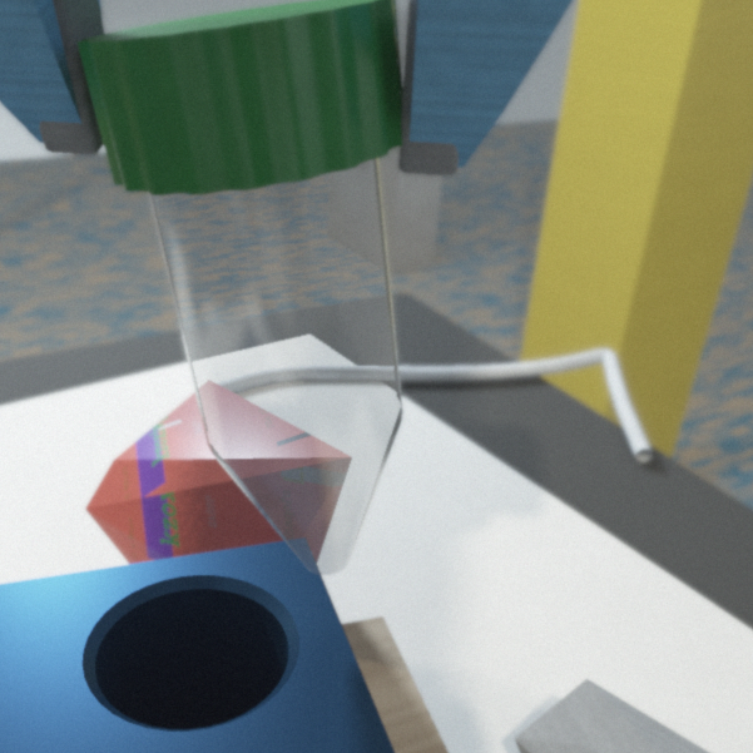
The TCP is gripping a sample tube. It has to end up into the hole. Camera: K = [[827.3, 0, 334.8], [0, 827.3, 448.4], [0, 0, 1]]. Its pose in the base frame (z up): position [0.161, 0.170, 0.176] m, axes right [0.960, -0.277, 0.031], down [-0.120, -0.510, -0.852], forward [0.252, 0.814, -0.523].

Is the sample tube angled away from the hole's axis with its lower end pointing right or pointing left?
Right

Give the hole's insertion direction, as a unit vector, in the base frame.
[0.00, 0.00, -1.00]

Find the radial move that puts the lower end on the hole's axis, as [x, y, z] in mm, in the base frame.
[-22.3, -2.8, 0.0]

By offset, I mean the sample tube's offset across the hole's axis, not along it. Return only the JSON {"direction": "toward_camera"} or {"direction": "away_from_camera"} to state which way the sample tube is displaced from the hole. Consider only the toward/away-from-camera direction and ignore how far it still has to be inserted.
{"direction": "away_from_camera"}

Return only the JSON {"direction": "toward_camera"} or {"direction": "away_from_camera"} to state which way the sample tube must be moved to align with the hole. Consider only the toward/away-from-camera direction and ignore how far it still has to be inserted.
{"direction": "toward_camera"}

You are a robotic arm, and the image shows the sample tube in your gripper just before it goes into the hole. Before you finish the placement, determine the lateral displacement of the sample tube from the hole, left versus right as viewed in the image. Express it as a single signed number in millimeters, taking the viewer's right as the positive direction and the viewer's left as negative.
+21.4 mm

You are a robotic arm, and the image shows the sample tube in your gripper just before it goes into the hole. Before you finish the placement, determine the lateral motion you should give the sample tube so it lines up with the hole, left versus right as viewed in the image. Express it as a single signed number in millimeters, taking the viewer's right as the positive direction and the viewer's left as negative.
-21.4 mm

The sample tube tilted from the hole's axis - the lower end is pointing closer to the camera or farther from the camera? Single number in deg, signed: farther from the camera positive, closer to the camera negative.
-2
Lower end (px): (327, 560)
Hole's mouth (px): (192, 644)
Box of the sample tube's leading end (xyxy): [305, 547, 349, 575]
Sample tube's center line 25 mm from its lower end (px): (305, 424)
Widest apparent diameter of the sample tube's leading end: 44 px
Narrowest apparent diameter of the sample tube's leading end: 27 px
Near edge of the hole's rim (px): (187, 721)
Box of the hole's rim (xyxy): [94, 581, 288, 721]
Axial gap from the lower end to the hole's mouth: 10.2 mm
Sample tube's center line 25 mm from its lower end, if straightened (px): (332, 424)
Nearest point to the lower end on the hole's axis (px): (188, 595)
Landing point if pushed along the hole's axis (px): (326, 608)
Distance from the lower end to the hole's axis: 22.5 mm
